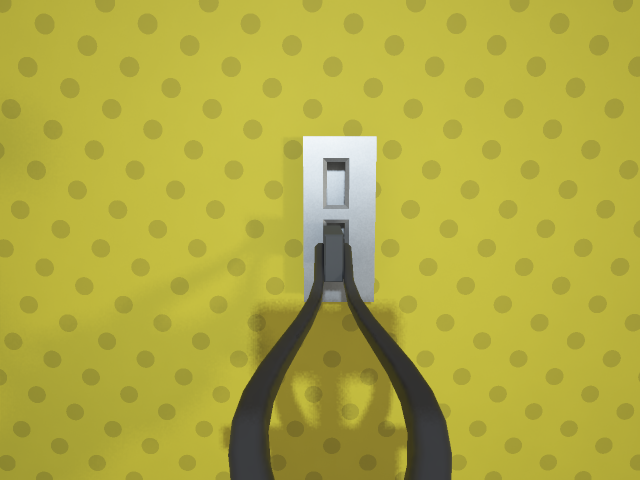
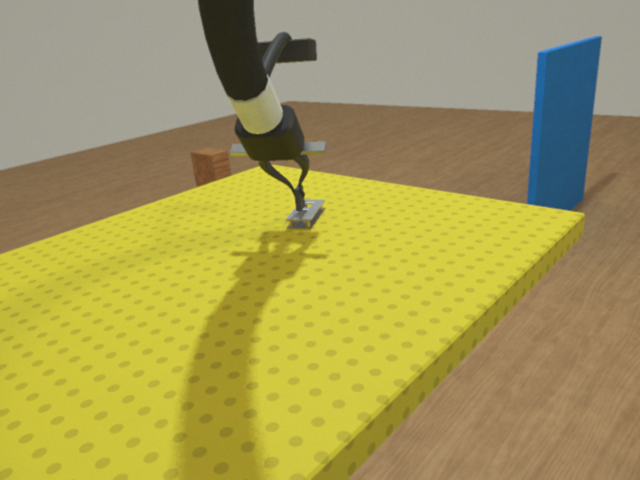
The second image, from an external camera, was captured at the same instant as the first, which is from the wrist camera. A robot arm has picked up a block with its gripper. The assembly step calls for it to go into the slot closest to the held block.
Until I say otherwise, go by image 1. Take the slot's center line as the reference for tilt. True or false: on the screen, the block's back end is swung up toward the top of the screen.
False
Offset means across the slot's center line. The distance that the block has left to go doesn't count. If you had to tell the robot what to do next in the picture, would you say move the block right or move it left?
I'd say move it right.
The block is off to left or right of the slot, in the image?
Left
